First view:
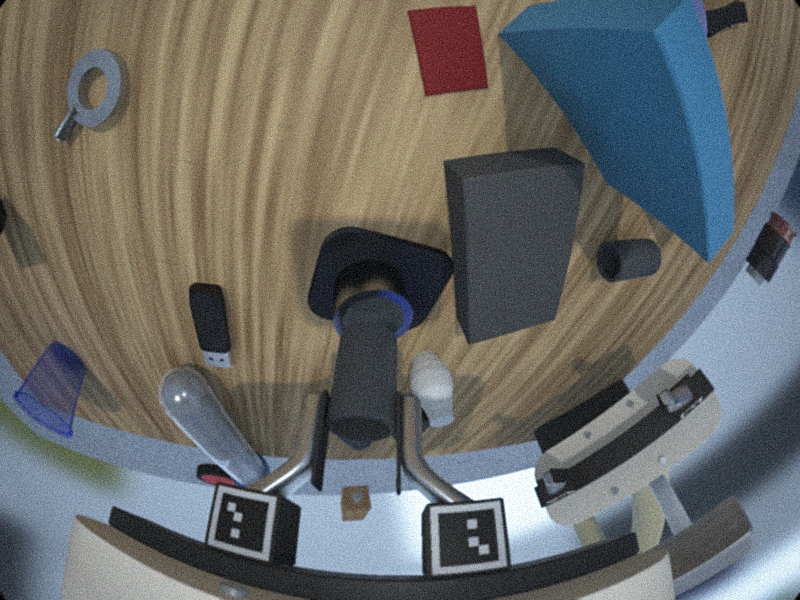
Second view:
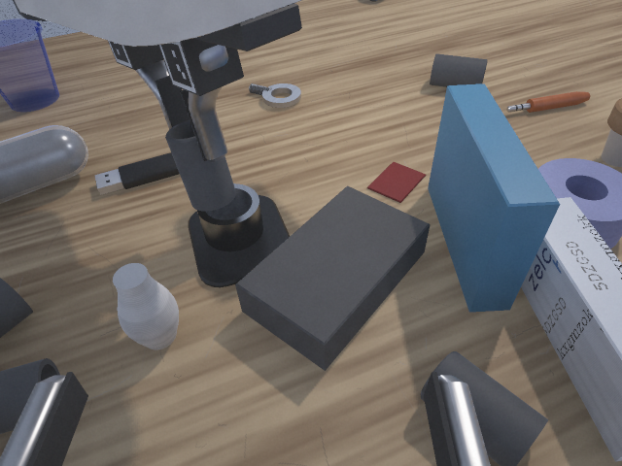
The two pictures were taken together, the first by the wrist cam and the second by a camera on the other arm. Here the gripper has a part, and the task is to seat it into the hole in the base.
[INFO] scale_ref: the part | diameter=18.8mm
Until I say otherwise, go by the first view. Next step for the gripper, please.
Tilt the part's rear end 10 deg to the right, pivoting on its tip. Shift the part 2.6 mm to the right and 4.6 mm nearer to the camera. Then push it straight in.
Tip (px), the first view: (368, 341)
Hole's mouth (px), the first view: (373, 320)
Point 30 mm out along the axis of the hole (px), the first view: (386, 400)
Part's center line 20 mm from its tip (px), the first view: (364, 394)
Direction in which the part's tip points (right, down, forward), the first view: [0.00, -0.68, 0.73]
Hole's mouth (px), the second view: (228, 203)
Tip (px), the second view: (213, 197)
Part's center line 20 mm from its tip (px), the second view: (199, 155)
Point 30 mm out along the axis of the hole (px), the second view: (215, 144)
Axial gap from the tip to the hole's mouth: 4.5 mm
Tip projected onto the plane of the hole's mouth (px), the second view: (215, 205)
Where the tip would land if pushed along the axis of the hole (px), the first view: (367, 331)
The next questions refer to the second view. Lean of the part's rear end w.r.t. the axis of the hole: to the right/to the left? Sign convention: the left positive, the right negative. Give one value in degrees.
5
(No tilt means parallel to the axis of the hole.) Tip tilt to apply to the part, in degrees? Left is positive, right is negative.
+5°
